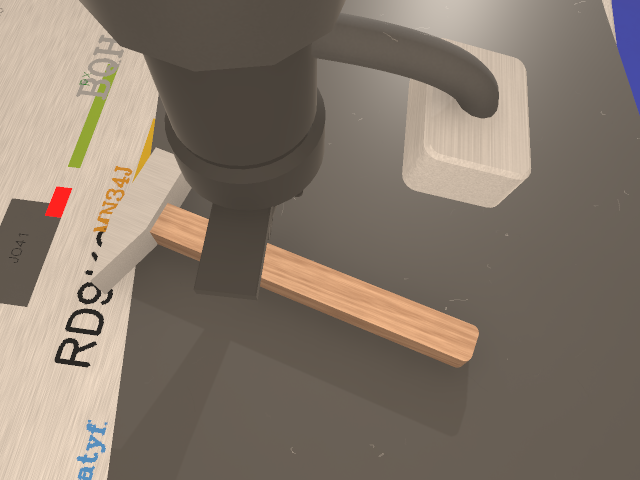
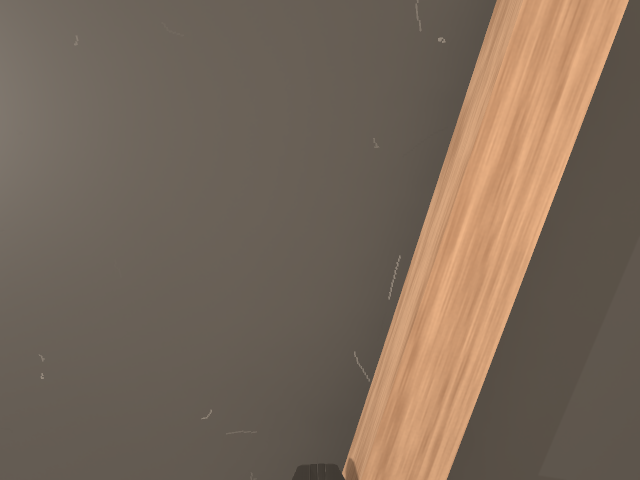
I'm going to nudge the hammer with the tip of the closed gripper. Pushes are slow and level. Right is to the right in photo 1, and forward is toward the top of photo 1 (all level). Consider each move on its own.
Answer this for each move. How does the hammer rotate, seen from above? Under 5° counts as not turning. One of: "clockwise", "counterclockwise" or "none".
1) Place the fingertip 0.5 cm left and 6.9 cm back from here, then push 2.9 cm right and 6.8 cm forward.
counterclockwise
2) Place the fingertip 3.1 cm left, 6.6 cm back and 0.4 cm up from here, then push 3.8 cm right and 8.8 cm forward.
counterclockwise
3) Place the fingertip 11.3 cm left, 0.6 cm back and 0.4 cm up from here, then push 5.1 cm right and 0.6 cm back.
counterclockwise
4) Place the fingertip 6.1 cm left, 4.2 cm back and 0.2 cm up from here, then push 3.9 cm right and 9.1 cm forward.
counterclockwise
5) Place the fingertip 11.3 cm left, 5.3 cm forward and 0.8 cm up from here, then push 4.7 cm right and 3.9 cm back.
none
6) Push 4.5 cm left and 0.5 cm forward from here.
clockwise
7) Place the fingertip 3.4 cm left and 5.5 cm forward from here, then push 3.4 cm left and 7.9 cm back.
clockwise
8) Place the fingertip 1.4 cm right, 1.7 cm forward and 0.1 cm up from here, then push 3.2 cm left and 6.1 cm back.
clockwise
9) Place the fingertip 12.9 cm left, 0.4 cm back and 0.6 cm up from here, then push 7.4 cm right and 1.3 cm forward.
none
